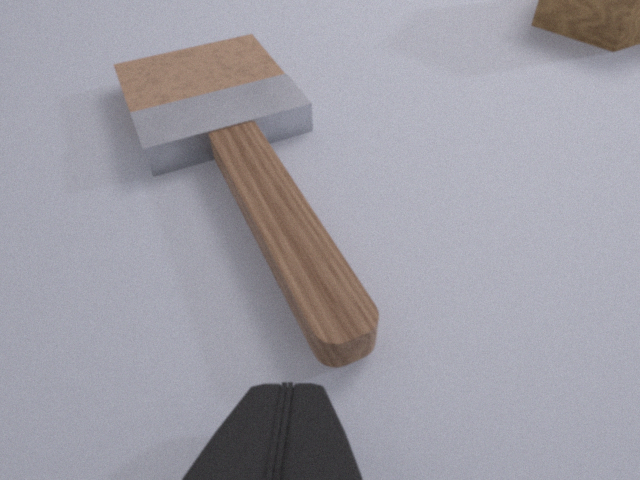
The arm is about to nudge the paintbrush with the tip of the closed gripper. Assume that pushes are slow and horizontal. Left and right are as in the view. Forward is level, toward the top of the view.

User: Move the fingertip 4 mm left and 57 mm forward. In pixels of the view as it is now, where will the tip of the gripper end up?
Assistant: (282, 218)

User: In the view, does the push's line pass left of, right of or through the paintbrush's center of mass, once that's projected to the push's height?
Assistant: Right of it

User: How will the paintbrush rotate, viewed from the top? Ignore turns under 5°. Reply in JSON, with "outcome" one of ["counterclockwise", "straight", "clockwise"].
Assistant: {"outcome": "counterclockwise"}

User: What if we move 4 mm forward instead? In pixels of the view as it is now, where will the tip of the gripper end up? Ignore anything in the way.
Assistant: (288, 372)
